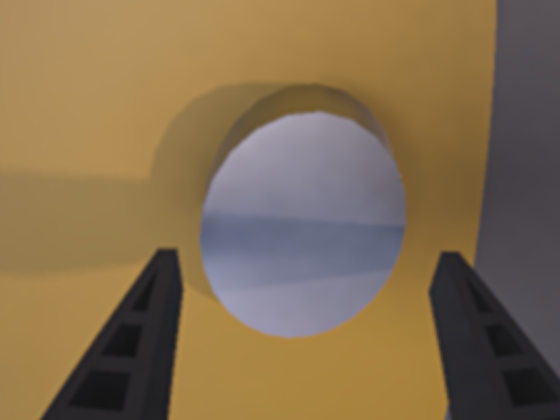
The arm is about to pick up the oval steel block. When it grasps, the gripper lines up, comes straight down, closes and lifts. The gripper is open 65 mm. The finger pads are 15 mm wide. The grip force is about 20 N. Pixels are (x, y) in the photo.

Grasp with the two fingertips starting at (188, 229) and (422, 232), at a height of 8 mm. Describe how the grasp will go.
It's held firmly, and lifts cleanly.
